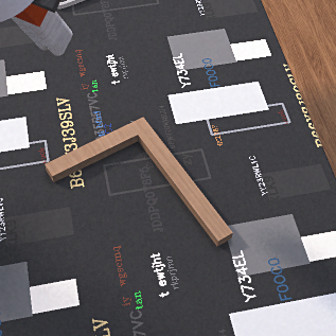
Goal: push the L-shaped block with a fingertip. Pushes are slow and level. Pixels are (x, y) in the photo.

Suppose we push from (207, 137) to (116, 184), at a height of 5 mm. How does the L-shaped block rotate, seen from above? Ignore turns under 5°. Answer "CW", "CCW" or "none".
none
